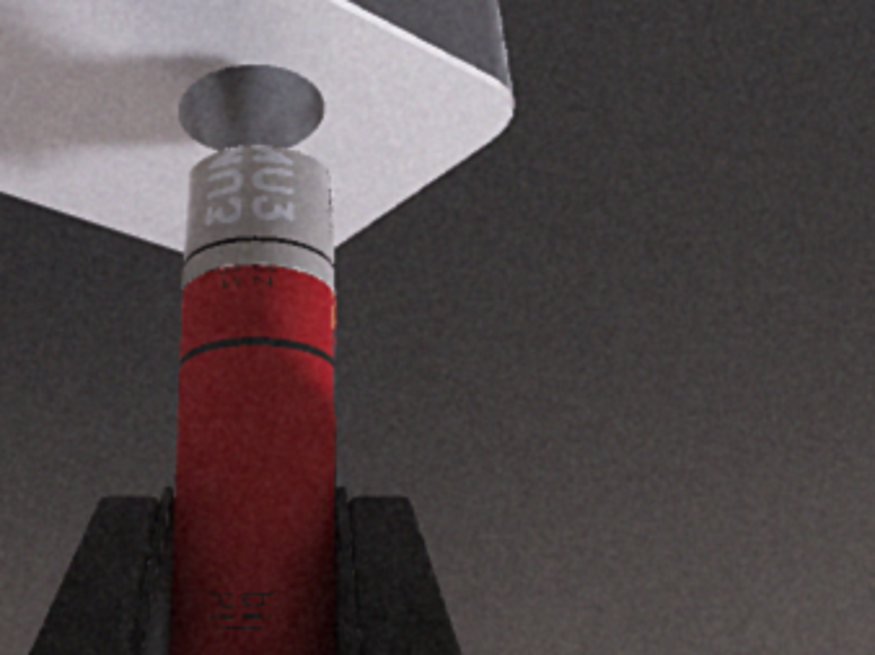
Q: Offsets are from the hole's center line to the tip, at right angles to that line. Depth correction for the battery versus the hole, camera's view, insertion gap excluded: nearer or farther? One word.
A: farther
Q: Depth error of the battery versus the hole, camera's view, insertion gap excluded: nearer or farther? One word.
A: nearer
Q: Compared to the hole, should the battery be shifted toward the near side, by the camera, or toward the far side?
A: Toward the far side, 1.4 mm.
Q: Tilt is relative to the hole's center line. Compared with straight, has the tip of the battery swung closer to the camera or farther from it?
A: closer
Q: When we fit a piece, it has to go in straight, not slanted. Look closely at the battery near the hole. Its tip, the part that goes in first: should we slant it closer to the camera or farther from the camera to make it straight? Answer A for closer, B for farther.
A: B
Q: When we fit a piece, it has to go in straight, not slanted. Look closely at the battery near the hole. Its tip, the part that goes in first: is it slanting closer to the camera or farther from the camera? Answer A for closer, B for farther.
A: A
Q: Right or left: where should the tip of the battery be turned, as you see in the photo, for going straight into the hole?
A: left
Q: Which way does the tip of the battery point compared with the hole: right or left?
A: Right
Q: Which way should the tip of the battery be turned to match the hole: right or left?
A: Left
